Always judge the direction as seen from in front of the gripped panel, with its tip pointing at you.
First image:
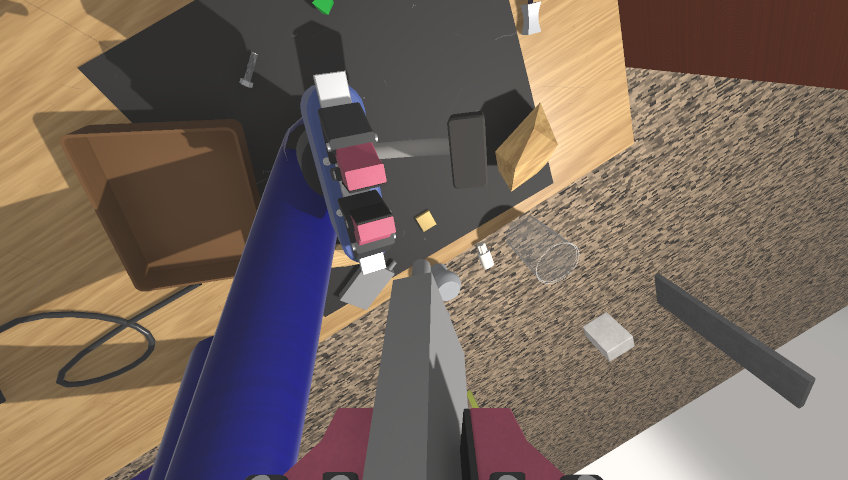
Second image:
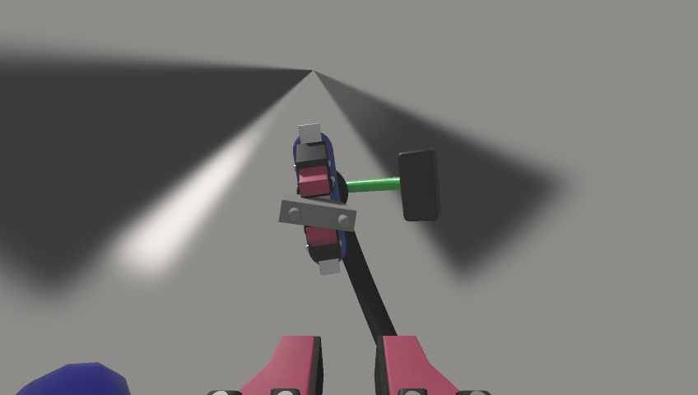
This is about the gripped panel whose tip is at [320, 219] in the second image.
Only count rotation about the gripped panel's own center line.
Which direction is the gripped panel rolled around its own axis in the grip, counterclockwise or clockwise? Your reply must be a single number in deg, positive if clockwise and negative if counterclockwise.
17.4
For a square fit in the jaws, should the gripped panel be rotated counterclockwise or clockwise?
counterclockwise
